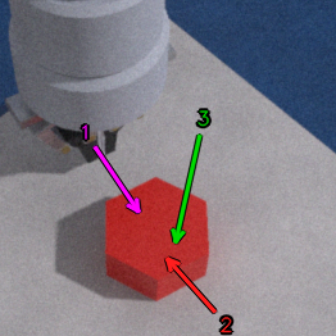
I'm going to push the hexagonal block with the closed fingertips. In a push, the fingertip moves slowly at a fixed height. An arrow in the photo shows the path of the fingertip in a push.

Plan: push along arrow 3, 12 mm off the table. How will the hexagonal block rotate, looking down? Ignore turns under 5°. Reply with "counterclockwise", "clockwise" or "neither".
clockwise
